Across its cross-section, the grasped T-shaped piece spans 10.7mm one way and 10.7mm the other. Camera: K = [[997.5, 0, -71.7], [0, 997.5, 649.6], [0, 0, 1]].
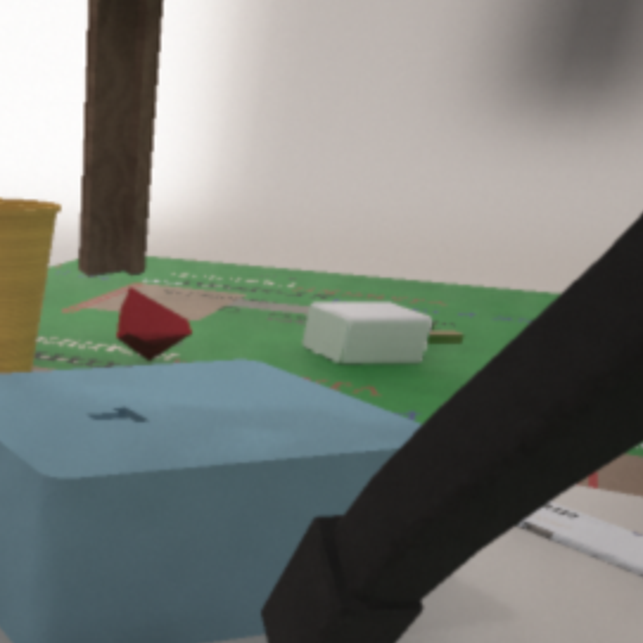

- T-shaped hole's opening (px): (114, 415)
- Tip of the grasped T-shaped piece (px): (107, 271)
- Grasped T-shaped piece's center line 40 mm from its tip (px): (119, 35)
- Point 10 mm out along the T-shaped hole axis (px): (120, 367)
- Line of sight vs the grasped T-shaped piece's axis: 74°
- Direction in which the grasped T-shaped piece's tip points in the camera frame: [0.05, 0.81, 0.59]
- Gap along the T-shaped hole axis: 27.8 mm
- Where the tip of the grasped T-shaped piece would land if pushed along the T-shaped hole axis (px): (93, 411)
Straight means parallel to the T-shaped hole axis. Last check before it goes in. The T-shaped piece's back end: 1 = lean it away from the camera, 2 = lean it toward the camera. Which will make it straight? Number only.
1
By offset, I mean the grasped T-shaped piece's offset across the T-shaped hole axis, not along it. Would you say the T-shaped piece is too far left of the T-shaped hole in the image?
Yes
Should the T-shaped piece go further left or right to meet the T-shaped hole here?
right
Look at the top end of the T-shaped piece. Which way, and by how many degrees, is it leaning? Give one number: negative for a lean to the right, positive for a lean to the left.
+3°
